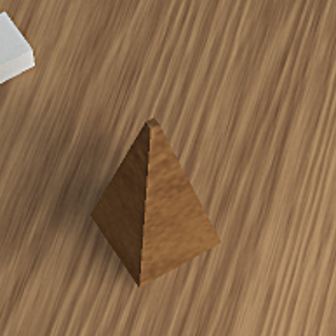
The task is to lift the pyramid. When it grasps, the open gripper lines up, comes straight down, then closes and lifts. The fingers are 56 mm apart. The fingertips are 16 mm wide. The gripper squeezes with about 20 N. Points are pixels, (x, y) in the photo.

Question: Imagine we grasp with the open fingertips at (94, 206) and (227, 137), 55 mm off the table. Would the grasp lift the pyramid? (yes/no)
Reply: yes
